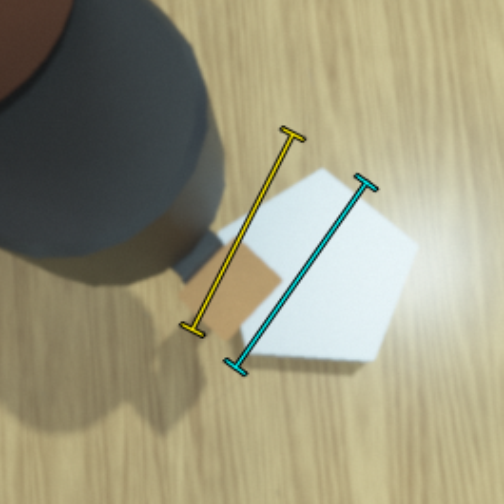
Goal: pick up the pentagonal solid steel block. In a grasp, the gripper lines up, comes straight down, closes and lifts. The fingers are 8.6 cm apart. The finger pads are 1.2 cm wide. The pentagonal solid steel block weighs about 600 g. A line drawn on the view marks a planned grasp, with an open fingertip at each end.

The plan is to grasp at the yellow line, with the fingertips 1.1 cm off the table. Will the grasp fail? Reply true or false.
true
